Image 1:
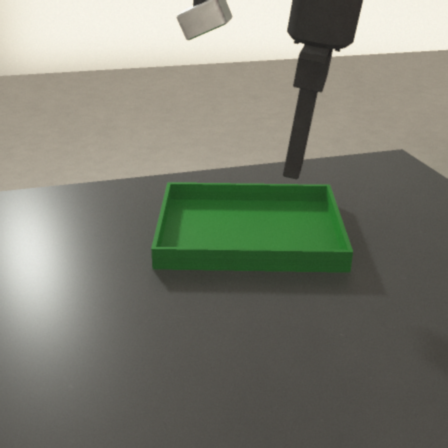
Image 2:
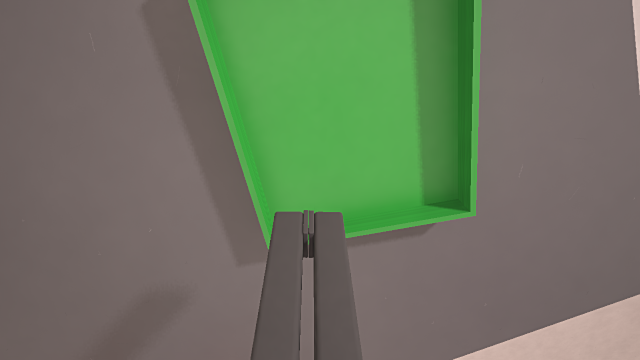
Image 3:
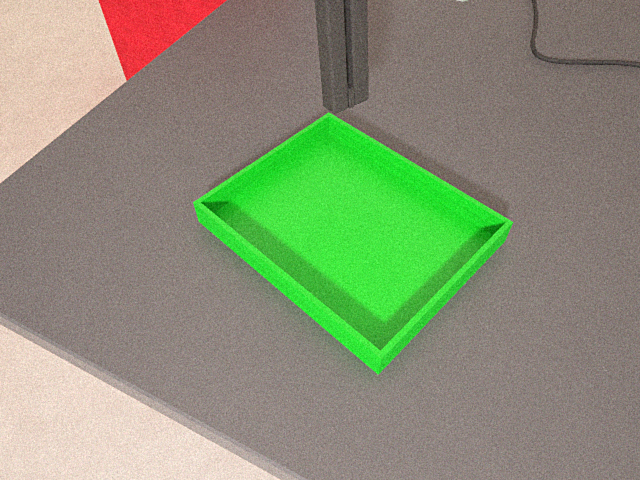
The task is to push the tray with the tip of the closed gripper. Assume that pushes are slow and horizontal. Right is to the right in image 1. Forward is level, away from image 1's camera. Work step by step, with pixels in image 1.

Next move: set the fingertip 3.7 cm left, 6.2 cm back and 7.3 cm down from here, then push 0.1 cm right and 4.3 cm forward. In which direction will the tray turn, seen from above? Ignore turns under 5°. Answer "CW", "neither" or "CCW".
Center of mass: [249, 227]
Path: [253, 272] to [252, 248]
Looking along the push, its line passes 0.2 cm right of the center of mass.
That leaves almost no lever to turn it.
Answer: neither
